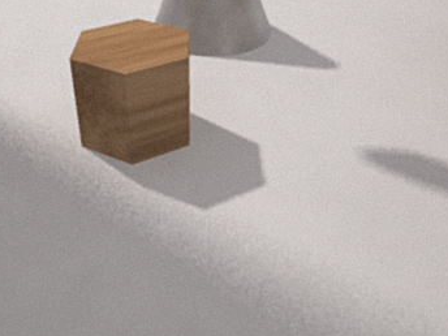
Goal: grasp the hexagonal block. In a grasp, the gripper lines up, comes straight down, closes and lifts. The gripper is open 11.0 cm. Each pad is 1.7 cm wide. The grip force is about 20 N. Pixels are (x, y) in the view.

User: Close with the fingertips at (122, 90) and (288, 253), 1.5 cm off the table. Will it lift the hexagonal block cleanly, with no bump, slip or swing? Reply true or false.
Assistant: false
